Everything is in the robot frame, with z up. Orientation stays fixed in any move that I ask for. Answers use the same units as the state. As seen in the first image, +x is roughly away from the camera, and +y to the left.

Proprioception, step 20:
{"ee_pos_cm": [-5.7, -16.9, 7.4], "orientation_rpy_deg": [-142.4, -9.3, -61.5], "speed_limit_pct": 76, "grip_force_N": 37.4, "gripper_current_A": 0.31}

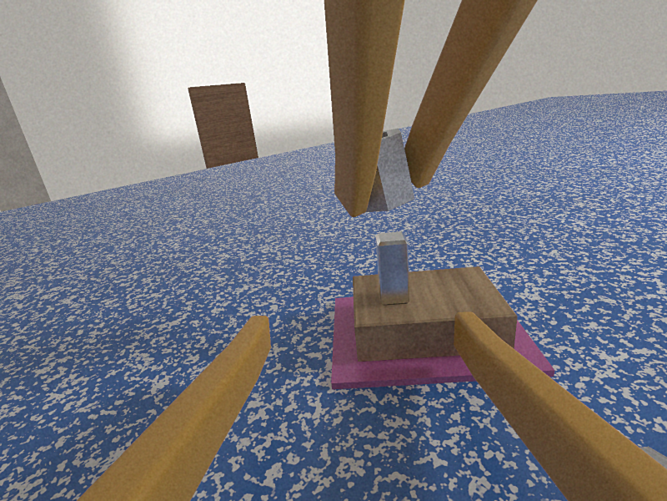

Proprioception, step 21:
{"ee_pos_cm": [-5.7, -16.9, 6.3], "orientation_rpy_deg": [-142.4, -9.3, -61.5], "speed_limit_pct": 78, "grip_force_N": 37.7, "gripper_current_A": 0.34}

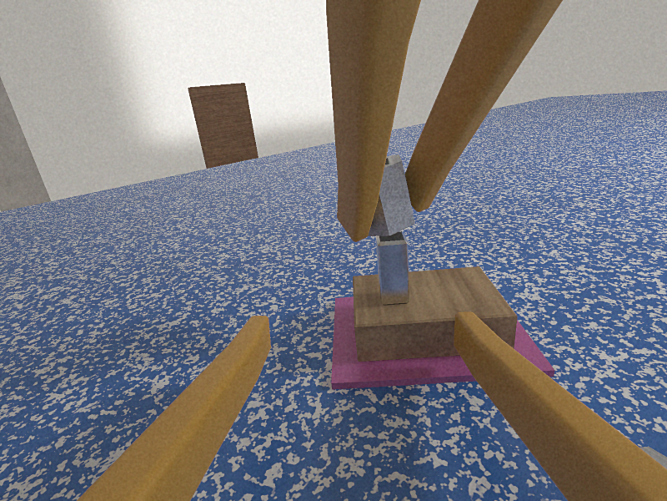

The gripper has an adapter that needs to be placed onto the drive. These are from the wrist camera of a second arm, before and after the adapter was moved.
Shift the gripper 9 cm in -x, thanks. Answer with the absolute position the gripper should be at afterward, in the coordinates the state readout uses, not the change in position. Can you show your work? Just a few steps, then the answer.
Now at [-5.7, -16.9, 6.3]
Move by [-9.0, 0.0, 0.0]
x: -5.7 - 9.0 = -14.7
y: -16.9 + 0.0 = -16.9
z: 6.3 + 0.0 = 6.3
Answer: [-14.7, -16.9, 6.3]
